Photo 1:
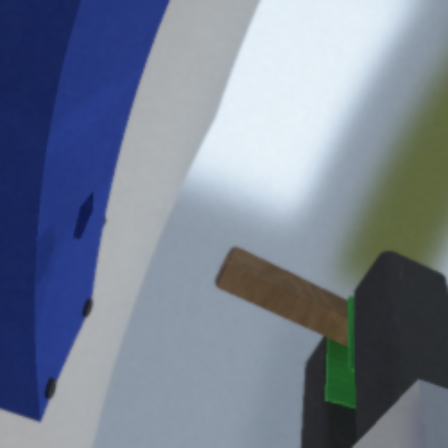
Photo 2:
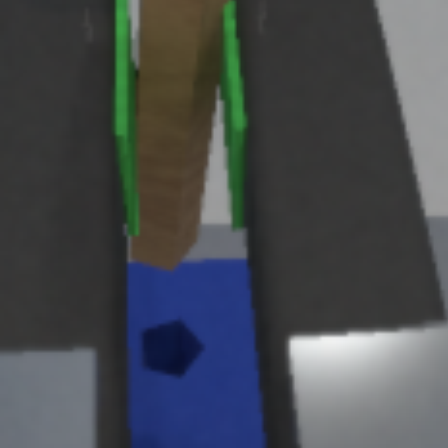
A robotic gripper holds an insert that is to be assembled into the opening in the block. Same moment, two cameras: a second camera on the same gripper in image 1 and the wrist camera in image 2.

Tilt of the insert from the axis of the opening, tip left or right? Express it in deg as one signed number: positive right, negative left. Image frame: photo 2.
-5.4
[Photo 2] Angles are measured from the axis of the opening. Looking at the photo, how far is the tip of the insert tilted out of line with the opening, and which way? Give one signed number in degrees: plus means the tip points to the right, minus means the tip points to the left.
-5.4°
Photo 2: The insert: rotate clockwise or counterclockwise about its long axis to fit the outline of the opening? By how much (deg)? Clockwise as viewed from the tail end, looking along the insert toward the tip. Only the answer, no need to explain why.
clockwise, 1.6 degrees
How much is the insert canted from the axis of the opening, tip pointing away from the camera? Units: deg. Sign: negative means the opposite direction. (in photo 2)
+2.1
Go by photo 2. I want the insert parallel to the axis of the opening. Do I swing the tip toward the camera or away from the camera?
toward
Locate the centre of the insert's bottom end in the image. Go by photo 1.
[221, 266]
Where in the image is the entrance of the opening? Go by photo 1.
[84, 217]
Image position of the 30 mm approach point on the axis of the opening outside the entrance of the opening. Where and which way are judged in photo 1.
[228, 265]
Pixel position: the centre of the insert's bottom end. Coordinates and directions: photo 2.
[159, 243]
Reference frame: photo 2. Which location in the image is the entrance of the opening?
[169, 348]
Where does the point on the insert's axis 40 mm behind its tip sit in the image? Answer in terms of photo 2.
[180, 10]
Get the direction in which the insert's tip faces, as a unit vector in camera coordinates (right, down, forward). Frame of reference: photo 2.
[-0.11, 0.60, 0.80]
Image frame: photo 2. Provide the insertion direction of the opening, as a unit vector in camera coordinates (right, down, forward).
[-0.01, 0.62, 0.78]
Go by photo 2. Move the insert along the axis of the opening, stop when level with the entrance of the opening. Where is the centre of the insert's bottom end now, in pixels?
[169, 353]
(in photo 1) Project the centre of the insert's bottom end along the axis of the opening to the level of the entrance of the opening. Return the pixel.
[82, 220]
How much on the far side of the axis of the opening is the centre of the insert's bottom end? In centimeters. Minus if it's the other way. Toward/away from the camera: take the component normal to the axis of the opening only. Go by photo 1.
-0.1
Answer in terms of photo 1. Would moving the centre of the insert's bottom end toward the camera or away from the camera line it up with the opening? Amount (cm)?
away, 0.1 cm
